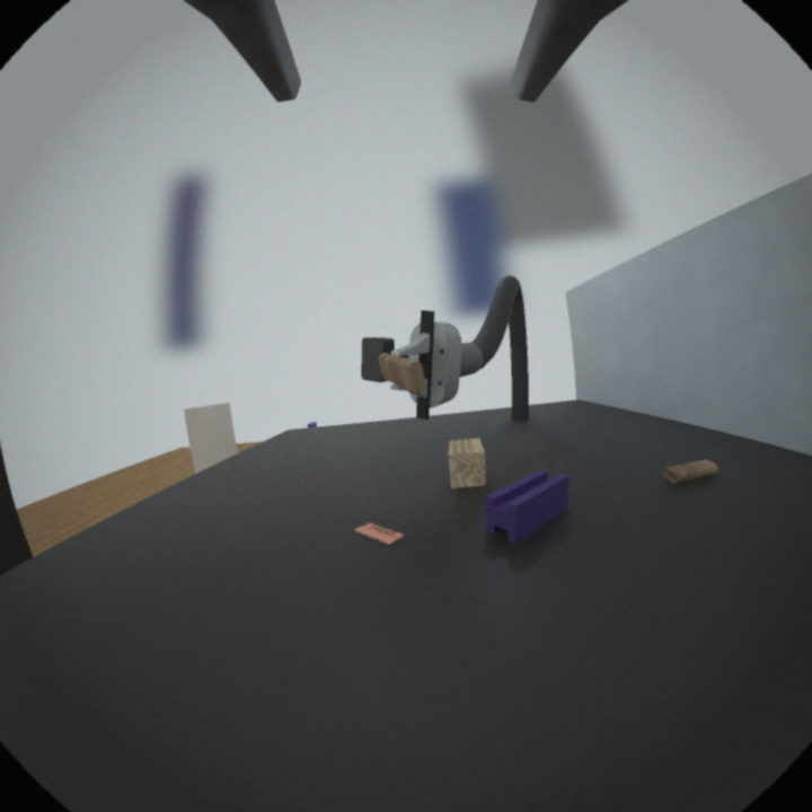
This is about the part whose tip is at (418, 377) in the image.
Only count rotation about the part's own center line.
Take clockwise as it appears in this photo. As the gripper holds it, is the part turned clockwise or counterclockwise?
Counterclockwise

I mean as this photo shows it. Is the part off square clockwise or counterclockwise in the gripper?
Counterclockwise

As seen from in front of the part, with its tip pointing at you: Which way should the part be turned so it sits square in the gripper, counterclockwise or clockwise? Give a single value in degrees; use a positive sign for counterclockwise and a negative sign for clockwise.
-16.7

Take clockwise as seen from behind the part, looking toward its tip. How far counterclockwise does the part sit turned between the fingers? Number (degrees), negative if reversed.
-16.7
